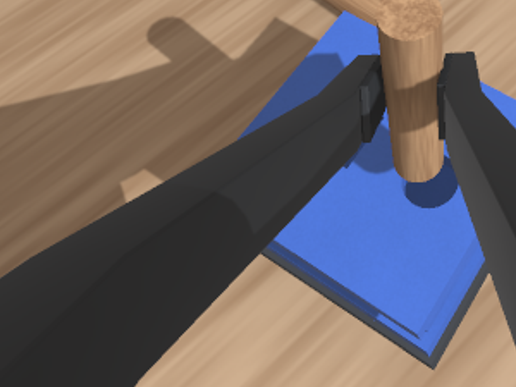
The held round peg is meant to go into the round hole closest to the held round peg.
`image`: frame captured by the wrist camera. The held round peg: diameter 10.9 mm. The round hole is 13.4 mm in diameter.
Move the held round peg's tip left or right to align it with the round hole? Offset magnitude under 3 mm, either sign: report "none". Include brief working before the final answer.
Tip at (418, 158), round hole at (430, 179)
Gap along the axis ≈ 12.6 mm
Pushed straight in, it lands at (424, 179)
Its miss has a component of 6.0 px left
Scale that way ≈ 4.37 px/mm
Offset = 6.0 / 4.37 = 1.4 mm
So: none

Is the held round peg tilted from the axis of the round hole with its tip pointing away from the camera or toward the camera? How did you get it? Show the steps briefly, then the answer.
If it were straight, the held round peg would be seen about 23° from end-on
It's seen about 26° from end-on
Its tail end leans 26 - 23 = 3° away from the camera, so its tip points toward the camera
So: toward

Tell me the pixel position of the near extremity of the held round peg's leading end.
(424, 181)

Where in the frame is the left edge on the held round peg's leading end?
(393, 165)

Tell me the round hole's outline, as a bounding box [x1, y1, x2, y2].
[401, 152, 459, 208]

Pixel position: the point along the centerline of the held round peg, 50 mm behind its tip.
(410, 25)

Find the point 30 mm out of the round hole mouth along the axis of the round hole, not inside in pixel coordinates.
(416, 125)

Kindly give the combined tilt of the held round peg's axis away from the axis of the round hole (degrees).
6°
